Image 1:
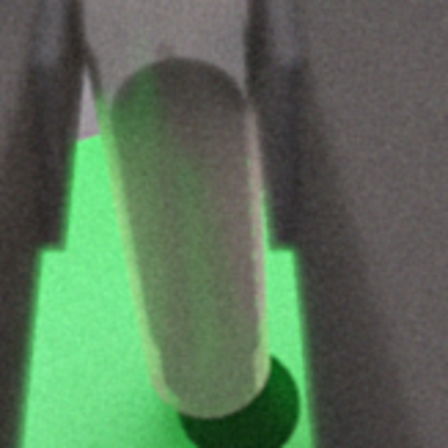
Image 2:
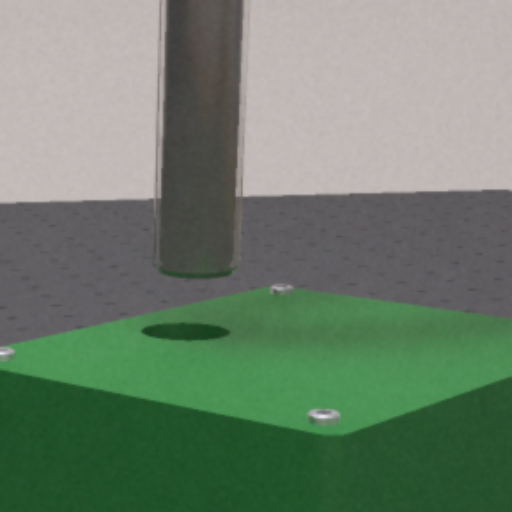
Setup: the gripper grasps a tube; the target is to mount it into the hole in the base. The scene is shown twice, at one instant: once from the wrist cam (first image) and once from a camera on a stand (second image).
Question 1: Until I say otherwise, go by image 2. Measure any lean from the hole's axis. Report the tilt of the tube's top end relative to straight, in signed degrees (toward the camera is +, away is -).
+3°

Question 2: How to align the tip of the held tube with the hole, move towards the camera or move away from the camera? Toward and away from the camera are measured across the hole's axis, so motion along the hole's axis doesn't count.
away

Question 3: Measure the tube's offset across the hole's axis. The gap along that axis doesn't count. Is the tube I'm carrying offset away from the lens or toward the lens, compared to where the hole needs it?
It's offset toward the lens.

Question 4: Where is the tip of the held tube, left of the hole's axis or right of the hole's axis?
right

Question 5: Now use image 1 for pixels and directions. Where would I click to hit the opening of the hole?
(238, 403)

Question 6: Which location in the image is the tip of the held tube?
(208, 361)

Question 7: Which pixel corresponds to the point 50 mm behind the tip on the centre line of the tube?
(176, 100)

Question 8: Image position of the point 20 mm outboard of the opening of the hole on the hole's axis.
(241, 327)

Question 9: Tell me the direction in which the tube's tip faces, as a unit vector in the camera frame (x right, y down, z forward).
[0.07, 0.62, 0.78]

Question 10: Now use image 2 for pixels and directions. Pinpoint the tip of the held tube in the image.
(195, 270)

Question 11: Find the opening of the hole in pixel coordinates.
(185, 331)

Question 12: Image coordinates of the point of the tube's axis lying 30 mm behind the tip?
(202, 70)

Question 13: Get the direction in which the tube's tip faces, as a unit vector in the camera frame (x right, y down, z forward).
[0.00, 0.93, 0.36]

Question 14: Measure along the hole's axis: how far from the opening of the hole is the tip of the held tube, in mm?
10.3 mm

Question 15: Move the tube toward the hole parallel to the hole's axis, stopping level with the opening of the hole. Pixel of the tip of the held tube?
(194, 335)

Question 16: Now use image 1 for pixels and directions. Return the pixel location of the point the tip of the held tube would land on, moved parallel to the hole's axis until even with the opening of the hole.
(208, 398)
